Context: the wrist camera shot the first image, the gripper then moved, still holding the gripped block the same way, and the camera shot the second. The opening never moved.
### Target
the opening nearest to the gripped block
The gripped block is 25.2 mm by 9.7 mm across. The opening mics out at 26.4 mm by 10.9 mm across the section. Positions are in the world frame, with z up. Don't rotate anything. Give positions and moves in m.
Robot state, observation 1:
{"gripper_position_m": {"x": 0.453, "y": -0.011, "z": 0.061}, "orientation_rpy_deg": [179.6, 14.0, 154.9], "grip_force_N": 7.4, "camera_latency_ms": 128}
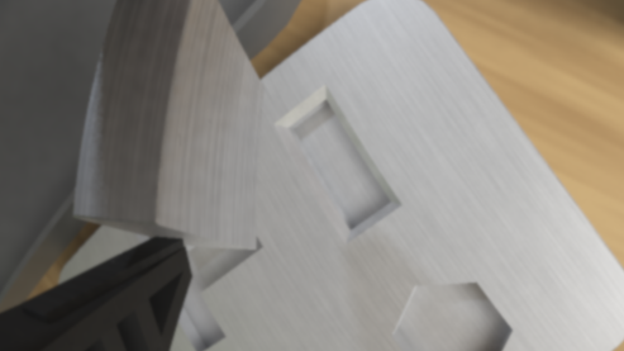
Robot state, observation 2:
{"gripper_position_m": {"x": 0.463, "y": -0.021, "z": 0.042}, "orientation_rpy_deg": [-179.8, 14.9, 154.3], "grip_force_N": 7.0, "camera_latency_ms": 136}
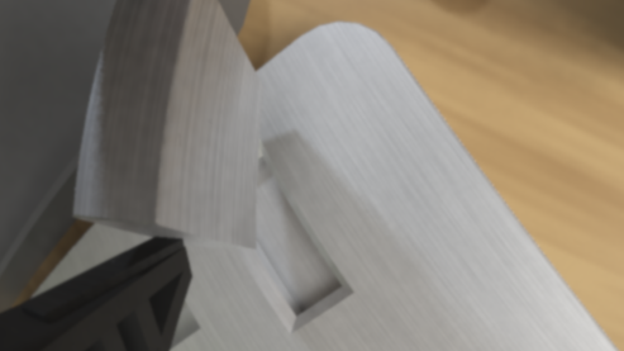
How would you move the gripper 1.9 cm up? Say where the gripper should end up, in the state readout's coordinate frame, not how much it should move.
{"x": 0.463, "y": -0.021, "z": 0.061}
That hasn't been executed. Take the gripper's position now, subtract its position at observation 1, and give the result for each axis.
{"x": 0.010, "y": -0.010, "z": -0.019}
